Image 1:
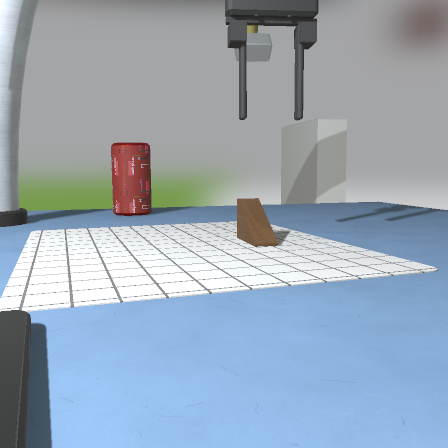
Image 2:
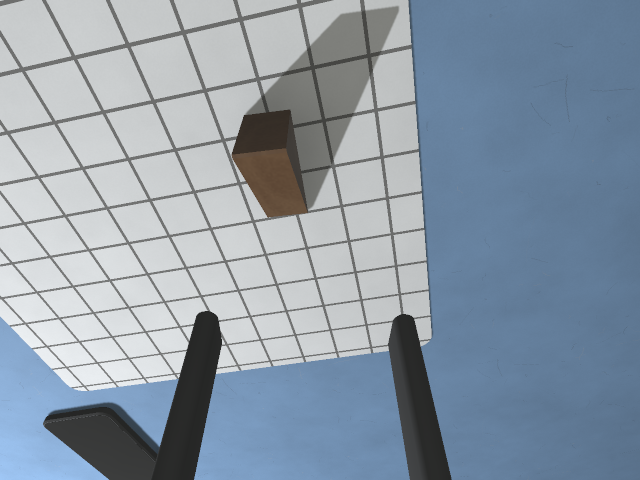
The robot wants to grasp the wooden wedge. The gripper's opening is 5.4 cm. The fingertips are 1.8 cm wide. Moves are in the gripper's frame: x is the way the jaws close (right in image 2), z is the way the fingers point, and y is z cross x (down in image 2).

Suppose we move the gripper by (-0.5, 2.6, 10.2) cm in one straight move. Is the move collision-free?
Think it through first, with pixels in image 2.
Path of the gripper's tip: (305, 328) to (299, 212)
Height above the table: 13.0 cm to 2.9 cm
Nothing is in the way.
Answer: Yes

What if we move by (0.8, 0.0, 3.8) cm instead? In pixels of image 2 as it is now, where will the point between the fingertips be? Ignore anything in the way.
(328, 252)

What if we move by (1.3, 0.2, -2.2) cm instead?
(351, 394)

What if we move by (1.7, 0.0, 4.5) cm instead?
(349, 241)

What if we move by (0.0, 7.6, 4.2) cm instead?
(305, 361)
